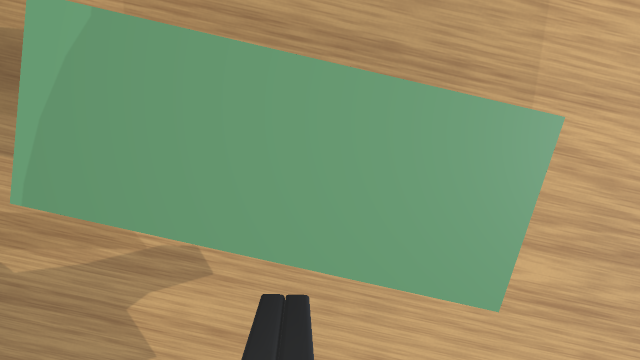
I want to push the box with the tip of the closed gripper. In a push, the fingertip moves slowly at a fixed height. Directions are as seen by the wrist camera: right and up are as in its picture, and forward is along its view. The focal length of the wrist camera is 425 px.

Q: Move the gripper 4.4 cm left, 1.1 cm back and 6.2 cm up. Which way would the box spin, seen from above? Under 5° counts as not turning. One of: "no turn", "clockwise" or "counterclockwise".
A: clockwise

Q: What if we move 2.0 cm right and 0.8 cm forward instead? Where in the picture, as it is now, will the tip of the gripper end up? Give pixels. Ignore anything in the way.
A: [362, 298]

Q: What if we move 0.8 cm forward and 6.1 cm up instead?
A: [288, 67]

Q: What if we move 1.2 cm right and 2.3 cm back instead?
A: [337, 344]
